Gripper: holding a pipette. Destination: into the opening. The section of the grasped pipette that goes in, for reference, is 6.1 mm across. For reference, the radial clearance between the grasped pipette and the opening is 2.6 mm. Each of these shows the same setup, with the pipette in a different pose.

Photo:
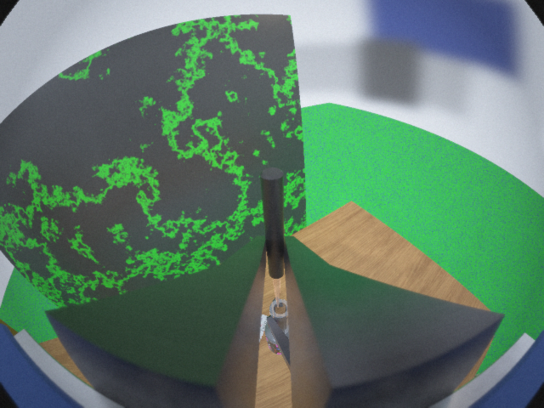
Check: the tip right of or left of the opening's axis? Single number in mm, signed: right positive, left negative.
-2
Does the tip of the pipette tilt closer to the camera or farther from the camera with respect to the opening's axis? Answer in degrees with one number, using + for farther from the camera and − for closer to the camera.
0
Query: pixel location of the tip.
(278, 307)
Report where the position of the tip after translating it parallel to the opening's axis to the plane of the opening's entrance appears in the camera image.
(278, 307)

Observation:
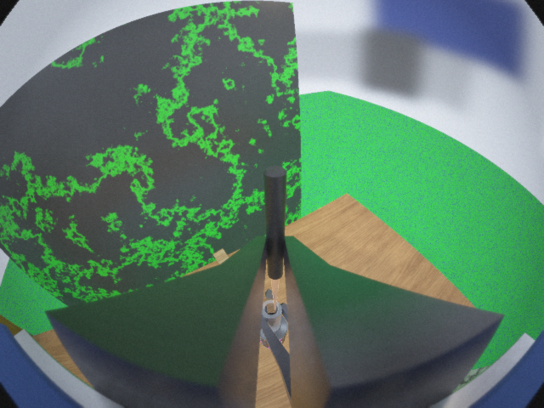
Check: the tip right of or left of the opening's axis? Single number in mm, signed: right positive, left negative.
3
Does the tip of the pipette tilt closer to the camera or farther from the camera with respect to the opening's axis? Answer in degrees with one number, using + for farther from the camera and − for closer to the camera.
-6
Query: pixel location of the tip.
(275, 309)
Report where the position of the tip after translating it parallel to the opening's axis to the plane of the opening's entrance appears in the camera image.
(275, 311)

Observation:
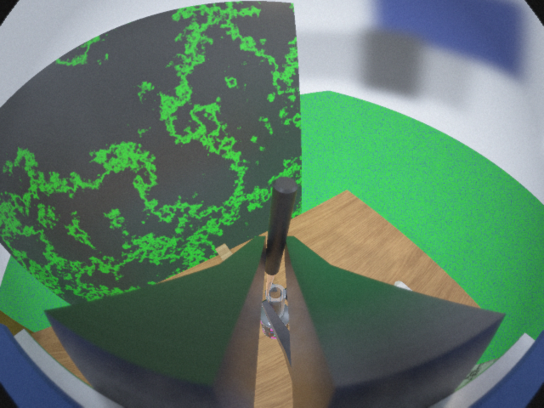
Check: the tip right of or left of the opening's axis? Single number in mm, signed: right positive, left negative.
-7
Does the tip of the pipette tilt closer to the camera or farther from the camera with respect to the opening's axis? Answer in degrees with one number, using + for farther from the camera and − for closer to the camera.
4
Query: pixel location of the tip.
(267, 295)
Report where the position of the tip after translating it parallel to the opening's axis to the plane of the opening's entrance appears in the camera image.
(267, 296)

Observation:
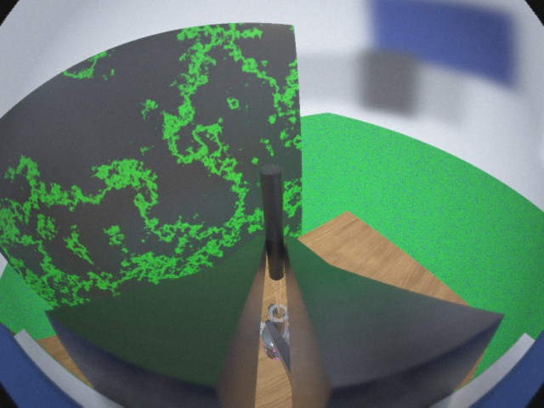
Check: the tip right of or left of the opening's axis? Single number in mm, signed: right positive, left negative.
0
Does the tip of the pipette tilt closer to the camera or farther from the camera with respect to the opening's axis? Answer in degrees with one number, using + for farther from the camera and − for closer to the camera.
-2
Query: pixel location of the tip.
(278, 312)
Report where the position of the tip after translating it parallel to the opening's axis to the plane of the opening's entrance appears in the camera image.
(278, 315)

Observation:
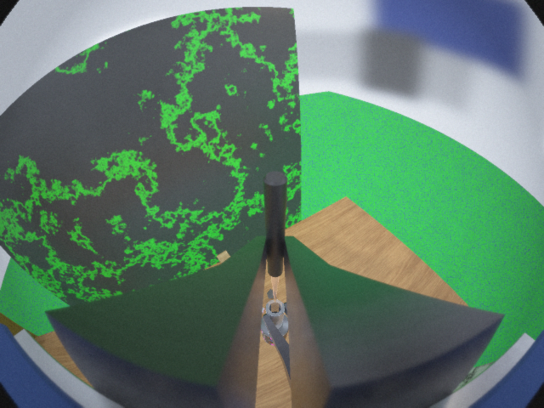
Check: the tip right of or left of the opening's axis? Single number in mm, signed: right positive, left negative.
0
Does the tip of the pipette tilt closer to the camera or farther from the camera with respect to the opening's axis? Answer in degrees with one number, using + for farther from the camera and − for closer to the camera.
0
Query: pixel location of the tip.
(275, 301)
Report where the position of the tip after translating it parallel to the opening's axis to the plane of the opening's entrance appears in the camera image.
(274, 310)
